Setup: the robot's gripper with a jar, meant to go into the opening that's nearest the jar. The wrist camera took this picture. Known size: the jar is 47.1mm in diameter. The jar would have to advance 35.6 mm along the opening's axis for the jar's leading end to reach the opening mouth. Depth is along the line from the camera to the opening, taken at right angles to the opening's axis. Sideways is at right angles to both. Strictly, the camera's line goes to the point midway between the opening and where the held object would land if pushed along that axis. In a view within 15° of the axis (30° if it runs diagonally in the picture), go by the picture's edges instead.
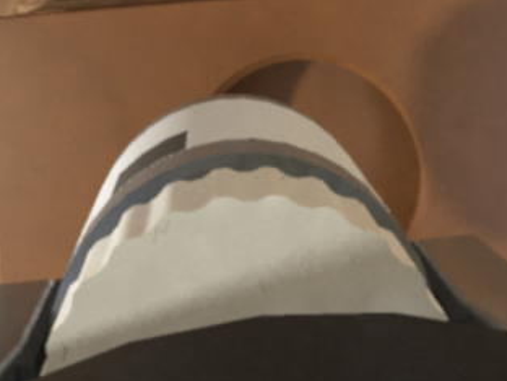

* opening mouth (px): [304, 176]
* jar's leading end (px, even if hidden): [233, 228]
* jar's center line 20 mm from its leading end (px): [237, 271]
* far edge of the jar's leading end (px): [180, 345]
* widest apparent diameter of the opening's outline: 235 px
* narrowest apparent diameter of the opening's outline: 223 px
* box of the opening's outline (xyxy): [192, 61, 420, 292]
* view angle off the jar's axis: 18°
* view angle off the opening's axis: 16°
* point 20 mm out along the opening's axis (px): [293, 203]
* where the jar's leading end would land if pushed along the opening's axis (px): [263, 175]
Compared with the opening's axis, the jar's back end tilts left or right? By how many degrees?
11° right
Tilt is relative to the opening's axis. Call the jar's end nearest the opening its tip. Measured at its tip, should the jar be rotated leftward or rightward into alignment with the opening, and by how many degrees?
Rightward, 11°
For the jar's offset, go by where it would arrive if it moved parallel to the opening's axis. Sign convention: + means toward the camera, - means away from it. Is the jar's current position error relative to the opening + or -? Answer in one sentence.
The error is -.
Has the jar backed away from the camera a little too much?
Yes
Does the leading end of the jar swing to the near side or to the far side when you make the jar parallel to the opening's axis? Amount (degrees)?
6° to the near side
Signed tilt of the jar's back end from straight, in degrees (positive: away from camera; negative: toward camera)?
-6°
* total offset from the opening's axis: 8.8 mm
